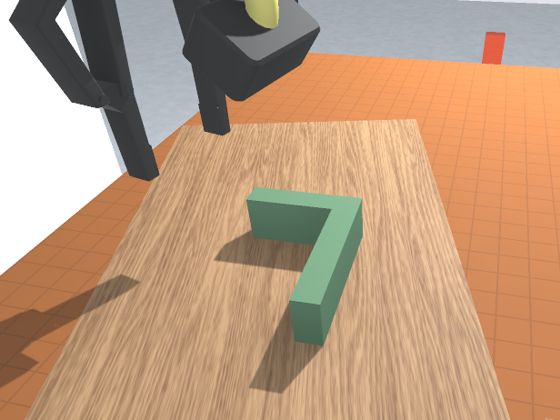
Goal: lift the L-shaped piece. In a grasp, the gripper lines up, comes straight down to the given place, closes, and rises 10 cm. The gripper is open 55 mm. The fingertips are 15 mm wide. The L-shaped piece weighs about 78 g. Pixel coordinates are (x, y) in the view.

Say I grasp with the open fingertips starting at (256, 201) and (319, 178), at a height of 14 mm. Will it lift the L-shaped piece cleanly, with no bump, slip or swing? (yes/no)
no
